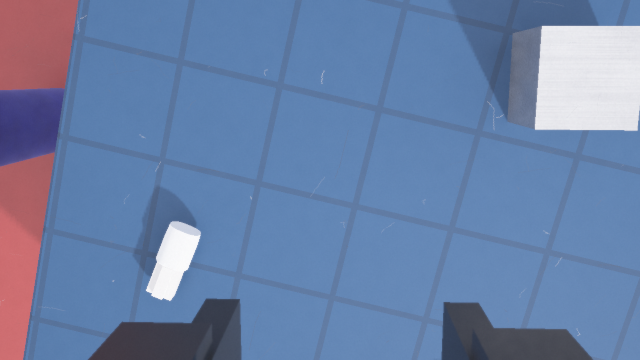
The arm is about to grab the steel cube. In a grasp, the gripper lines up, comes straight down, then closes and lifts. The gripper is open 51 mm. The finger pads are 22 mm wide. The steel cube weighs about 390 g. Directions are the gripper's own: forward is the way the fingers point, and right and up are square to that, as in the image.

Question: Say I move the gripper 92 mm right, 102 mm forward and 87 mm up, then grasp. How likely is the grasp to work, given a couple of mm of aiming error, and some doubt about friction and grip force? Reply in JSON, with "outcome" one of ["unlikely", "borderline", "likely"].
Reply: {"outcome": "likely"}

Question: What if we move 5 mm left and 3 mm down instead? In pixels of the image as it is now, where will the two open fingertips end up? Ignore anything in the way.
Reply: [223, 347] and [421, 351]

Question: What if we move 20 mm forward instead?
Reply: [253, 306] and [429, 309]

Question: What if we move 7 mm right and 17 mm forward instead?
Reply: [277, 311] and [457, 314]

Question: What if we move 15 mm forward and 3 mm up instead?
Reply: [250, 303] and [433, 305]

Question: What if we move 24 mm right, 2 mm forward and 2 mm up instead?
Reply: [337, 328] and [536, 332]

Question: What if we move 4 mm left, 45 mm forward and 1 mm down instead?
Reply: [252, 280] and [405, 282]

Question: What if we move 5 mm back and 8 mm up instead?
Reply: [237, 315] and [445, 319]
